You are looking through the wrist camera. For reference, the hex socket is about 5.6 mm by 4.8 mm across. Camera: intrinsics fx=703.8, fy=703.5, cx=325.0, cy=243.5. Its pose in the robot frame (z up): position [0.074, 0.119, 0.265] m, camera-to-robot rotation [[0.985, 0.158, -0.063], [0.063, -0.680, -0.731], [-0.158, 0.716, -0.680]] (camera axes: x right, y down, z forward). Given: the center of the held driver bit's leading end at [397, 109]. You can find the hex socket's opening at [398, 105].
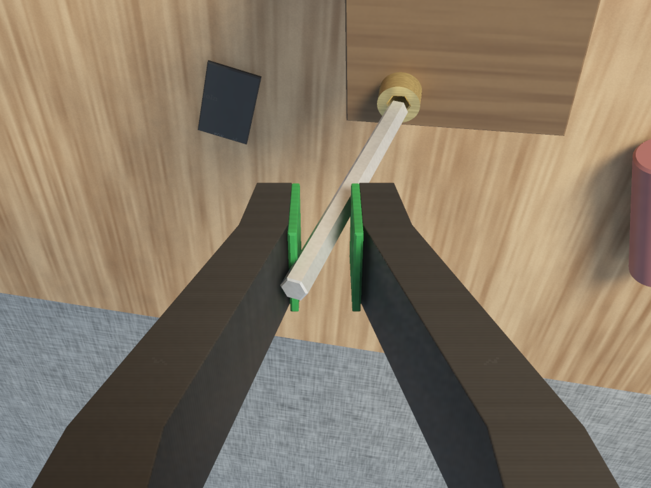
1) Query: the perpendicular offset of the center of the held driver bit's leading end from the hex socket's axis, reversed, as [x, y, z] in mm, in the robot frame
[0.0, 0.1, 0.0]

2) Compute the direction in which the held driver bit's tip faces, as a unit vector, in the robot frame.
[0.19, -0.11, -0.98]

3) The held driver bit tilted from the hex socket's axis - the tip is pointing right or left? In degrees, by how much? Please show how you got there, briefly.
Tip at [397, 109]
50 mm back along its center line: [330, 225]
If it were straight, that would be at [375, 256]
The difference has a component of 48.7 px left
At about 5.07 px/mm, that's 48.7 / 5.07 = 9.6 mm
Its rear end leans asin(9.6 / 50) = 11° that way, so its tip points right
So: Right, 11°

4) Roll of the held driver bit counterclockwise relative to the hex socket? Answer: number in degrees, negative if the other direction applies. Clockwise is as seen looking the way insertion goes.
-2

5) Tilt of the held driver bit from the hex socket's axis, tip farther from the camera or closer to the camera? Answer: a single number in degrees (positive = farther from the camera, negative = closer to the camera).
6

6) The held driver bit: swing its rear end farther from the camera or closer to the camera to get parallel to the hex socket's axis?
Farther
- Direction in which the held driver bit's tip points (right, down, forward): [0.34, -0.60, 0.73]
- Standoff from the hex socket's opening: 1.7 mm
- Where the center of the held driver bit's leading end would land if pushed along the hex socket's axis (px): [398, 105]
